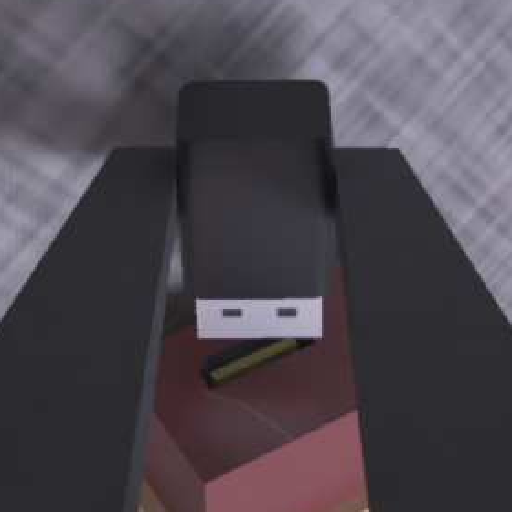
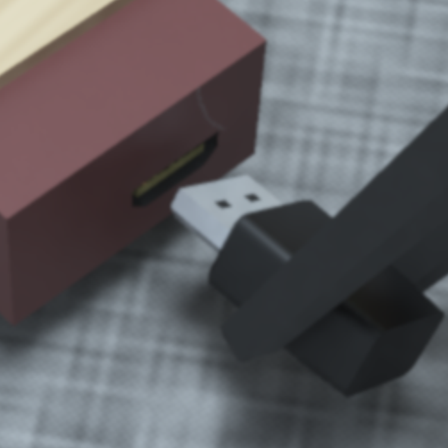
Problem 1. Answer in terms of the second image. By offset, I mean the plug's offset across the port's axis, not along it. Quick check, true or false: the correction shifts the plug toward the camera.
False

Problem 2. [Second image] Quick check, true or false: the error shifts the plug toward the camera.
True

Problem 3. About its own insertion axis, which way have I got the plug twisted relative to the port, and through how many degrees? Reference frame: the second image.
Clockwise, through 31.6 degrees.
